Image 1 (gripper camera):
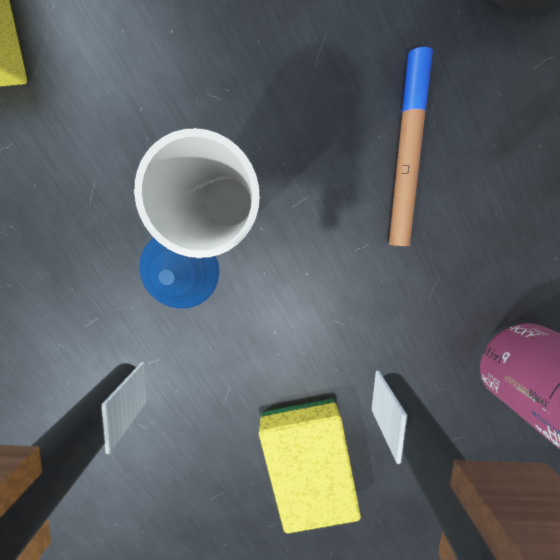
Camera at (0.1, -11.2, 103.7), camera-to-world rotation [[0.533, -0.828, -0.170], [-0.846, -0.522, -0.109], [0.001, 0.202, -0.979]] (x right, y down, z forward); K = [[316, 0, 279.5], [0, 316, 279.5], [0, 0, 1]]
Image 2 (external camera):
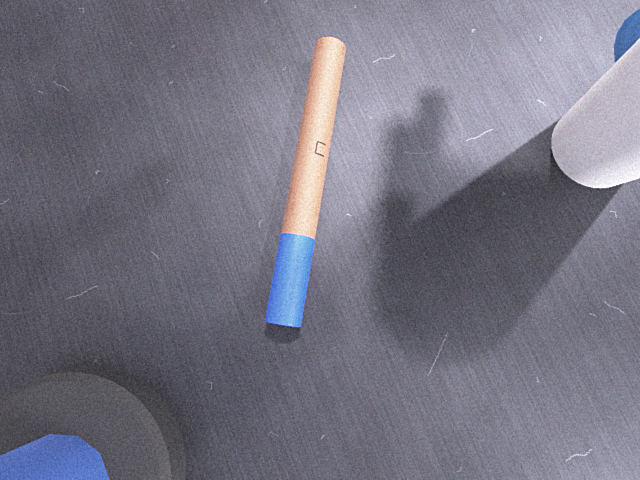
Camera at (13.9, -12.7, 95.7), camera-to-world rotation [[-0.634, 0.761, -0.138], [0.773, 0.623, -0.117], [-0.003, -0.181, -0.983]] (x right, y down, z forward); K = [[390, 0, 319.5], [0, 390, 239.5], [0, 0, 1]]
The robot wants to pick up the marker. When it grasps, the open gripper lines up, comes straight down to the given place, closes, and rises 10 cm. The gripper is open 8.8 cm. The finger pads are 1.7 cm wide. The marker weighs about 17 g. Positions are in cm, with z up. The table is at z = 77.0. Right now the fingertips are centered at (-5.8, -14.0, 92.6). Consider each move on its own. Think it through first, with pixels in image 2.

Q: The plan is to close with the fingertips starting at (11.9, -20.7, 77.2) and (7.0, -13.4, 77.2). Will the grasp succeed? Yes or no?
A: Open fingertips: (222, 176) and (399, 193)
Their height above the table: 0.2 cm
Way in: clear.
The fingers overlap it by 1.4 cm from their tips.
Width at the pads: 1.6 cm
Once gripped, the pads press on it head-on.
Weight: about 17 g
Center of mass: (308, 177), 0.2 cm horizontally from the middle of where it's gripped
The pads can hold that.
Answer: Yes

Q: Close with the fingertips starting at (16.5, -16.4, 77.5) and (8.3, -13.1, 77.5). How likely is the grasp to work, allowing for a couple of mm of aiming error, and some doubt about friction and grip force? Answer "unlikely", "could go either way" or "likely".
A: Open fingertips: (222, 305) and (387, 216)
Their height above the table: 0.5 cm
Way in: clear.
The fingers overlap it by 1.1 cm from their tips.
Width at the pads: 3.0 cm
Once gripped, the pads press on it head-on.
Weight: about 17 g
Center of mass: (308, 177), 4.2 cm horizontally from the middle of where it's gripped
The pads can hold that.
Answer: likely

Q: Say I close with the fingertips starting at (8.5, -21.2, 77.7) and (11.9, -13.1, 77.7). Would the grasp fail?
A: Open fingertips: (256, 118) and (342, 273)
Their height above the table: 0.7 cm
Way in: clear.
The fingers overlap it by 1.0 cm from their tips.
Width at the pads: 4.4 cm
Once gripped, the pads press on it head-on.
Weight: about 17 g
Center of mass: (308, 177), 1.4 cm horizontally from the middle of where it's gripped
The pads can hold that.
Answer: No
